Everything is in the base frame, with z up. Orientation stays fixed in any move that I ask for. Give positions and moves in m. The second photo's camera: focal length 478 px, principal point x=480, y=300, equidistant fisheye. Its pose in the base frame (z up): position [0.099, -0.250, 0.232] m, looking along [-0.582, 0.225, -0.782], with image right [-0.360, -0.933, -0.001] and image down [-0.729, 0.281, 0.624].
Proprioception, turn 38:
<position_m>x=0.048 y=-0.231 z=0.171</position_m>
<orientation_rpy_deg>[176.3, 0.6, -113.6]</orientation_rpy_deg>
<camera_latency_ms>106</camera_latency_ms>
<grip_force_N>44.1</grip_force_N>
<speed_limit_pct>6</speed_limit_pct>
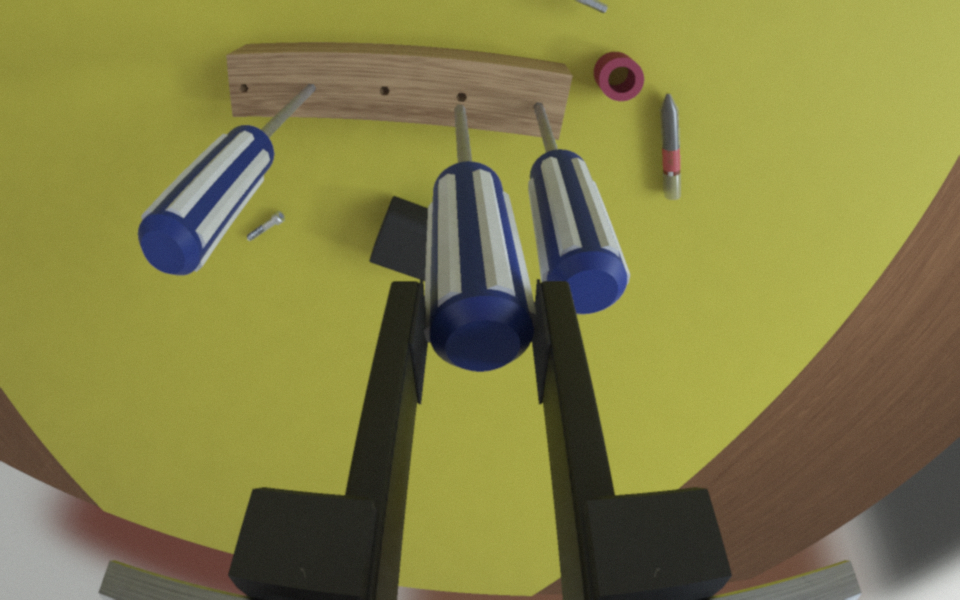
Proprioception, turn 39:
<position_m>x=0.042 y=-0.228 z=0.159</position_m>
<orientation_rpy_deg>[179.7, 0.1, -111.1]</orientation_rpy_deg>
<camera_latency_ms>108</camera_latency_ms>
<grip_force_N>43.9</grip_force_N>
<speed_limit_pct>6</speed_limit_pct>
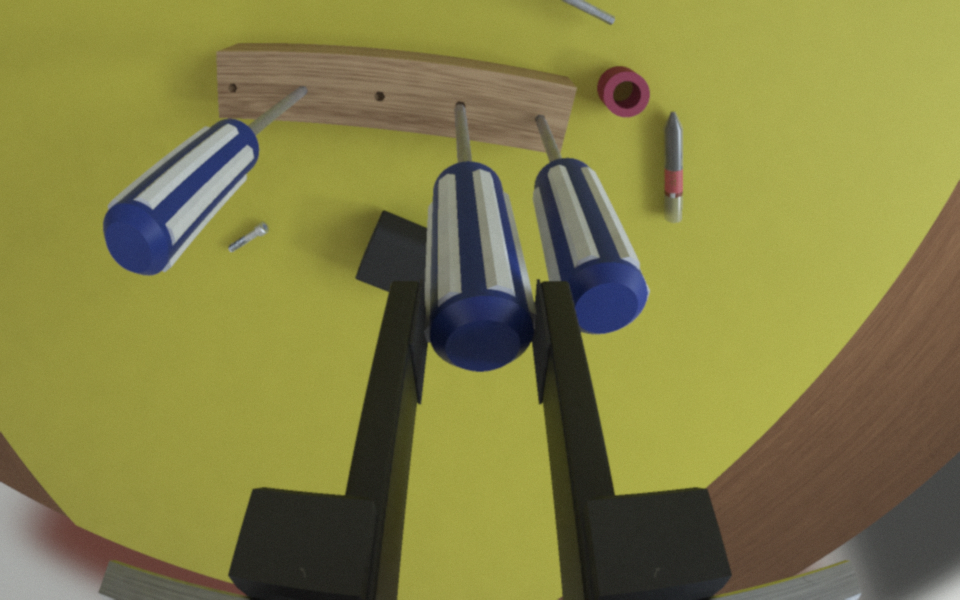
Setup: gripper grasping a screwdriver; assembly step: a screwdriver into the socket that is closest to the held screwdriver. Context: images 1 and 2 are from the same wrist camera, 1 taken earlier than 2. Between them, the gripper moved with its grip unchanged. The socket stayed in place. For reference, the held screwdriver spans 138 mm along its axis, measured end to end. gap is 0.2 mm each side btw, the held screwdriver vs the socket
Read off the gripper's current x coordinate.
0.042 m
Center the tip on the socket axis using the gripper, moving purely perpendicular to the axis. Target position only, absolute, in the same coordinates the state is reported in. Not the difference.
x=0.041 y=-0.228 z=0.159
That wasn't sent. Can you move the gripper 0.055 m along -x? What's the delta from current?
x=-0.055 y=0.000 z=0.000
